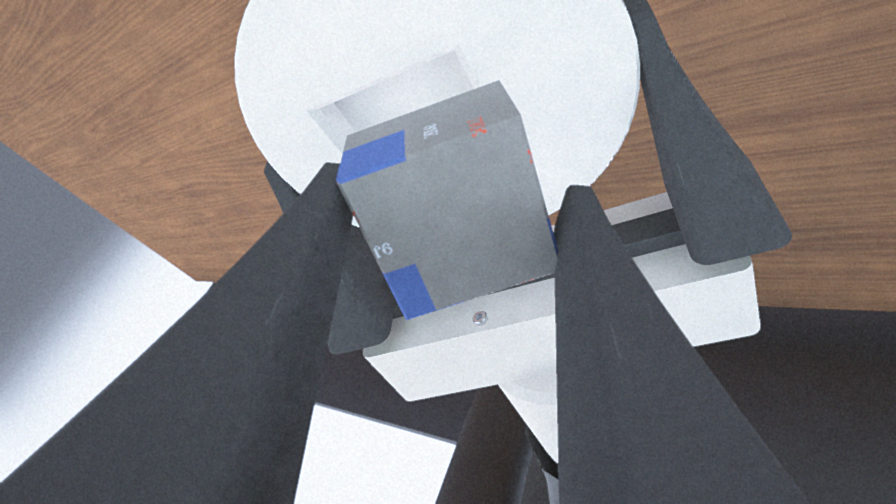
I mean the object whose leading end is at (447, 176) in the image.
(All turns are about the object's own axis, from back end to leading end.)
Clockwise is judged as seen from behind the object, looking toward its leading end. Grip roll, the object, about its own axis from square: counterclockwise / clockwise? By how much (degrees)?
23.2° counterclockwise
